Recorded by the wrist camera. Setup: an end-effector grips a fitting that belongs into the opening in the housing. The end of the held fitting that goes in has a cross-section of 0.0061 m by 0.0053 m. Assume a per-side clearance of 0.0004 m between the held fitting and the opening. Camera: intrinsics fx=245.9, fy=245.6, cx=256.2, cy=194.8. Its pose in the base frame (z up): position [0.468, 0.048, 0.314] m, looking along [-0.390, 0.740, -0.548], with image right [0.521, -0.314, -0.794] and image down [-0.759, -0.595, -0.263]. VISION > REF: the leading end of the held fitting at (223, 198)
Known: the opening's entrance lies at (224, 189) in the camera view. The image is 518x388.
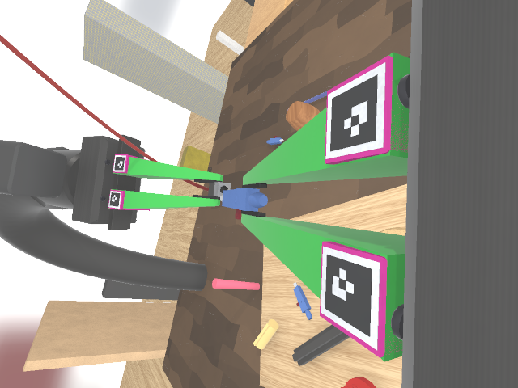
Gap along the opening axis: 2.0 mm

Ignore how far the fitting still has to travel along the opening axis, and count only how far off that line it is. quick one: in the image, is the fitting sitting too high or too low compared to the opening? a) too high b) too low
b

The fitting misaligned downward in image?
Yes
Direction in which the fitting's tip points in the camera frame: [-0.48, -0.01, 0.88]
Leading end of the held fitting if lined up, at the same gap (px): (225, 189)

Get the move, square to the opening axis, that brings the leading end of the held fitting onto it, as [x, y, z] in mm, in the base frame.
[5.2, 3.8, 0.4]

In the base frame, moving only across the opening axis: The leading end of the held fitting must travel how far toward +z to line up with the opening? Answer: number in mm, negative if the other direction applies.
0.4
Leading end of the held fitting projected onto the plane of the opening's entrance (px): (222, 198)
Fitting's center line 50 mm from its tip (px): (255, 200)
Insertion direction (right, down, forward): [-0.48, -0.01, 0.88]

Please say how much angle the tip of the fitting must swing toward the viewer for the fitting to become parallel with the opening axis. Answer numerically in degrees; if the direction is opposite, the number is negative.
0

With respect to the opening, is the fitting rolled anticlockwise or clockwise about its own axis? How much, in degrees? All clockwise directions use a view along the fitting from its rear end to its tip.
Unclear from this view: somewhere between 10° clockwise and 21° anticlockwise. A closer look or another angle would help.

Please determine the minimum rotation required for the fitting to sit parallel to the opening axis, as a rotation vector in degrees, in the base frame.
[0, 0, 0]
